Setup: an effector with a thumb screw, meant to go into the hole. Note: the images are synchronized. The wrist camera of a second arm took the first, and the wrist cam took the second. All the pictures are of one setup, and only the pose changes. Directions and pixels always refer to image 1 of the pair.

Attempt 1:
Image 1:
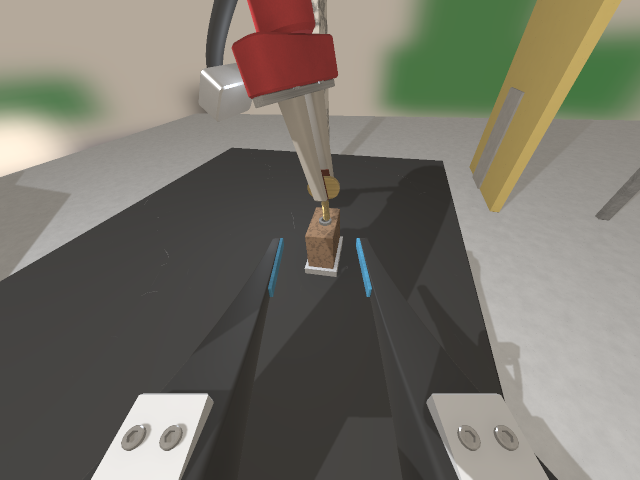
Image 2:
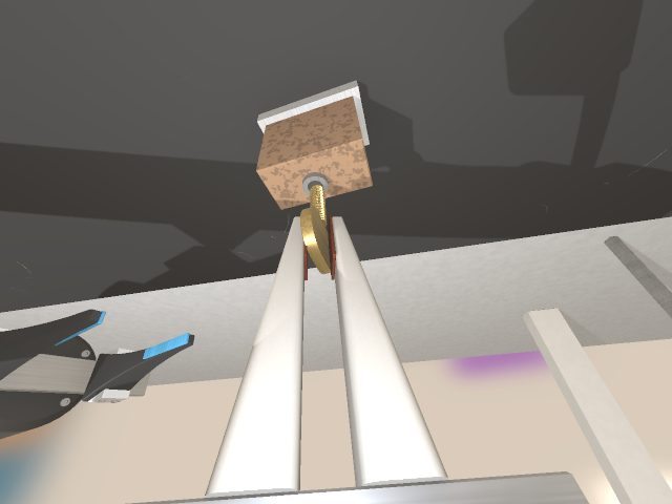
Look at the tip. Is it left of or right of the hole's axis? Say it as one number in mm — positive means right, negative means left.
+2
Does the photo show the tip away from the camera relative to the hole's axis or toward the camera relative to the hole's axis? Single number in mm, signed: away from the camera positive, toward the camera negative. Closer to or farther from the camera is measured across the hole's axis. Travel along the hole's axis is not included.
0
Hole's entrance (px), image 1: (325, 219)
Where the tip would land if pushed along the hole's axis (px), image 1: (326, 219)
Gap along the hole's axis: 1 mm

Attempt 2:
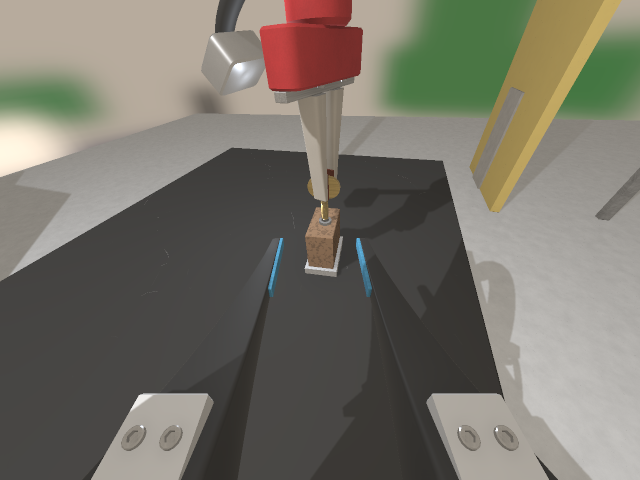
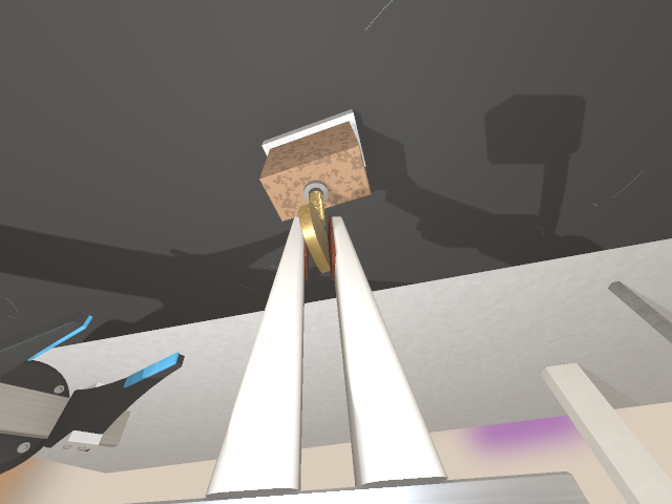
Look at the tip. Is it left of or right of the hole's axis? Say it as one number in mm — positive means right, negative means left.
0
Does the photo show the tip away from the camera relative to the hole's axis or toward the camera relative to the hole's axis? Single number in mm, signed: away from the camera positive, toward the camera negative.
0
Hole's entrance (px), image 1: (325, 219)
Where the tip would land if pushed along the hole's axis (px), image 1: (325, 219)
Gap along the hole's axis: 3 mm
